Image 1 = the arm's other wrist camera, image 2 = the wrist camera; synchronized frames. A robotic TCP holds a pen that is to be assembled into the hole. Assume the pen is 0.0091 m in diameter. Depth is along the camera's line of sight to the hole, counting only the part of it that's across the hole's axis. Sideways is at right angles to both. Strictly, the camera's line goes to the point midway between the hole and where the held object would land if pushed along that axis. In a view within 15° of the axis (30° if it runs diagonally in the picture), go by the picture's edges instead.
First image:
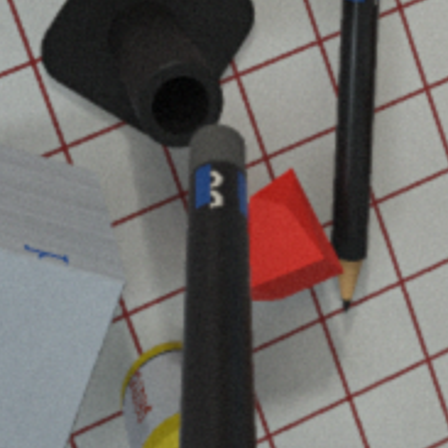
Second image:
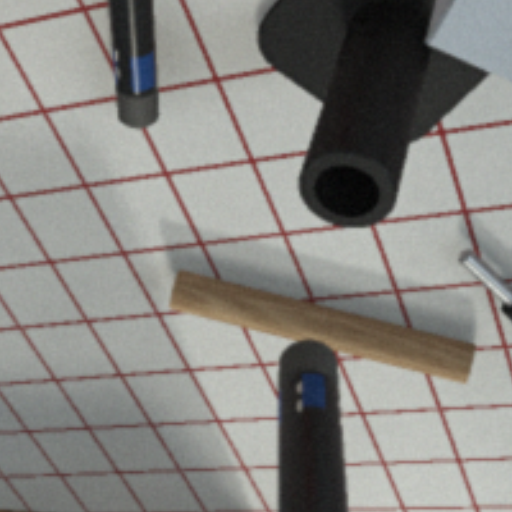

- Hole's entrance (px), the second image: (346, 191)
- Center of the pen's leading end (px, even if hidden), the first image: (217, 143)
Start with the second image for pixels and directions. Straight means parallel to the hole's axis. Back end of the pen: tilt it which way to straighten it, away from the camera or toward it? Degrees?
Away from the camera, 19°
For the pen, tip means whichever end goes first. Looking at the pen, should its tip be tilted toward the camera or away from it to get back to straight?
toward
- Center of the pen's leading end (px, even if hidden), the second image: (307, 361)
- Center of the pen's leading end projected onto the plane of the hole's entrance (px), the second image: (347, 216)
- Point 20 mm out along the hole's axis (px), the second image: (324, 272)
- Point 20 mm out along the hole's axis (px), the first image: (201, 143)
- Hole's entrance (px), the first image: (180, 105)
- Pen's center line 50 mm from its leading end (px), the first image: (217, 416)
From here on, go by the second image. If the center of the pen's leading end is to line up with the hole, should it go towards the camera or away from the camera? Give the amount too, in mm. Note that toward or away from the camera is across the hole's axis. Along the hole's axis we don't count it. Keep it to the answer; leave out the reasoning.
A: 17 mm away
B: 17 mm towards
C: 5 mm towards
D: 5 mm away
C
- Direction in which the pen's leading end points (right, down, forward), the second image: [0.01, -0.51, 0.86]
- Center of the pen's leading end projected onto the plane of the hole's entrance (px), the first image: (179, 77)
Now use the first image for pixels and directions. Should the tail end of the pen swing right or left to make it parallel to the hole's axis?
Right
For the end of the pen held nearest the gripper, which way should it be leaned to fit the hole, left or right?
right
